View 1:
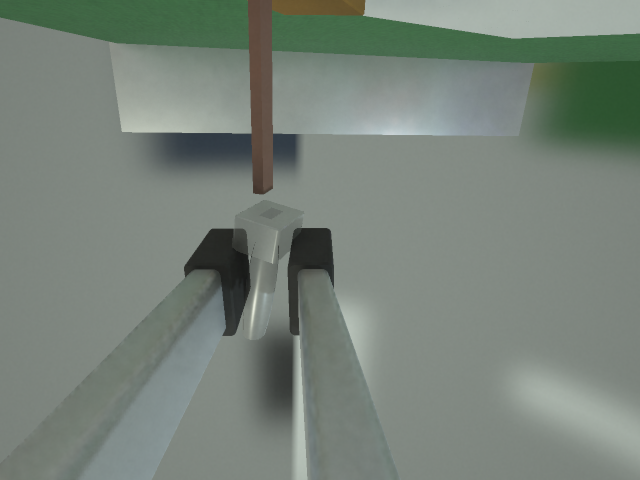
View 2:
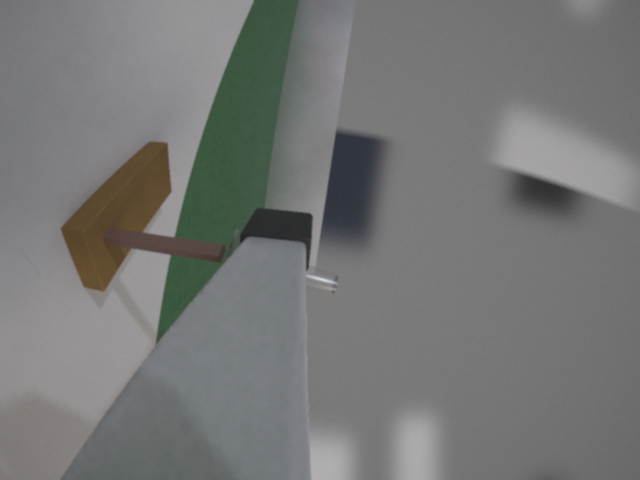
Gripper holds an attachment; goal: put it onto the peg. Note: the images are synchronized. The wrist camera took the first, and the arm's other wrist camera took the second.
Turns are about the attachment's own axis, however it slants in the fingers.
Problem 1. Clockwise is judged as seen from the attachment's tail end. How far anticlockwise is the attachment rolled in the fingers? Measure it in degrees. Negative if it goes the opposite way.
20
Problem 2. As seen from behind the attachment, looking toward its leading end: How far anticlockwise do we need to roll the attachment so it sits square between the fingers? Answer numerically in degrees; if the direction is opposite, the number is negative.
-20
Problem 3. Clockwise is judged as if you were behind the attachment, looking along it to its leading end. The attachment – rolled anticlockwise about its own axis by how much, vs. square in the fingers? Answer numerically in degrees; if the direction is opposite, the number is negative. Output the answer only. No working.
20
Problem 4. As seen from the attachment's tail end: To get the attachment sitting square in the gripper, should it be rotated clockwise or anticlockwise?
clockwise
